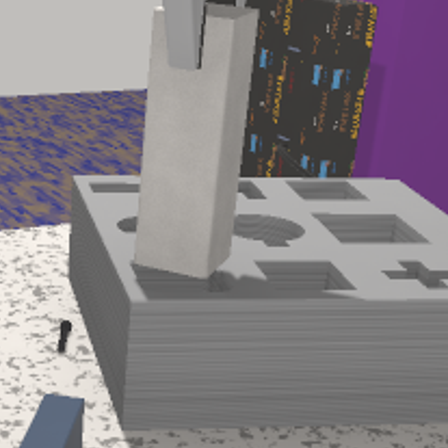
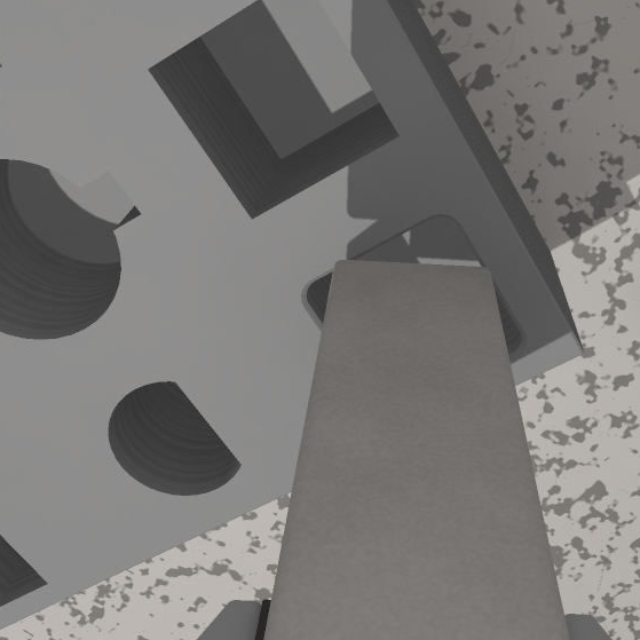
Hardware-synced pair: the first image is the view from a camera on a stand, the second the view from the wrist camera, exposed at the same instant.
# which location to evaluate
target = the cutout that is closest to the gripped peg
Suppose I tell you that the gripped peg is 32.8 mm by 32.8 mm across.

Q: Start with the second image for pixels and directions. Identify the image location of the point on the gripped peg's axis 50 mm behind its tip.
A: (409, 475)
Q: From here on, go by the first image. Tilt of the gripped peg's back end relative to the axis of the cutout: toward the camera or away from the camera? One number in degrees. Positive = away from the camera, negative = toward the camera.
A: -1
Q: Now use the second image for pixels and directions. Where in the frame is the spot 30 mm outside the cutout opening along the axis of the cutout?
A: (413, 392)
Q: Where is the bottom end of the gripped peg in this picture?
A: (408, 333)
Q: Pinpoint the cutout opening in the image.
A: (414, 320)
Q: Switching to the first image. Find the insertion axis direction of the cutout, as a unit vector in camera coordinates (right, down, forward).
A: [-0.05, 0.90, 0.43]
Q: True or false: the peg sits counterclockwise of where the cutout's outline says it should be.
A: False.
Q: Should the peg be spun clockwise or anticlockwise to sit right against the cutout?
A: anticlockwise
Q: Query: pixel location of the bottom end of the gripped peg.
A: (182, 259)
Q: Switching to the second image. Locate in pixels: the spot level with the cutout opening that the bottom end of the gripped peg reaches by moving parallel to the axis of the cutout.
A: (409, 319)
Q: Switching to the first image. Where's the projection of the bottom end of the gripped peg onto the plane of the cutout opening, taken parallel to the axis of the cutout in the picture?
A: (181, 274)
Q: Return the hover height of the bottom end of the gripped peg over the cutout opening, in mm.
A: 6.7 mm
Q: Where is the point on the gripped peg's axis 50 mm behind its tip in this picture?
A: (193, 144)
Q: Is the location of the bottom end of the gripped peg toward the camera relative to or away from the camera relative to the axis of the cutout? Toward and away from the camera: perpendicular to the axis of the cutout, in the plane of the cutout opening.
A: Away
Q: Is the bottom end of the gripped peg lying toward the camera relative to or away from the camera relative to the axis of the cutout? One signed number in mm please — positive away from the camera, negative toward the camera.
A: 1.2
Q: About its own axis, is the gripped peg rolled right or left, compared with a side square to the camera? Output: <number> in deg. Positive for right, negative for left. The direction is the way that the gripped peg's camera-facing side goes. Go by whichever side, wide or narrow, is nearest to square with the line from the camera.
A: -19
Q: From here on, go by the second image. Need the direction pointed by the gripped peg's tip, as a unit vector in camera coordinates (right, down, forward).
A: [0.00, -0.43, 0.90]
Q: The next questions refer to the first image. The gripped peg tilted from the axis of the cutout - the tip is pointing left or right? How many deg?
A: 0 degrees
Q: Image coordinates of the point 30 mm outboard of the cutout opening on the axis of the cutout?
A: (186, 207)
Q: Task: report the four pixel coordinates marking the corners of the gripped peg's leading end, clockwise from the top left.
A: (132, 263), (161, 241), (231, 255), (205, 279)
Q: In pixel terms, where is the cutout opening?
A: (179, 274)
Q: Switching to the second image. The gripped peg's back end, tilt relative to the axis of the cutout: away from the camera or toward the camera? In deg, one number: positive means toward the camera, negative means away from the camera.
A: 1
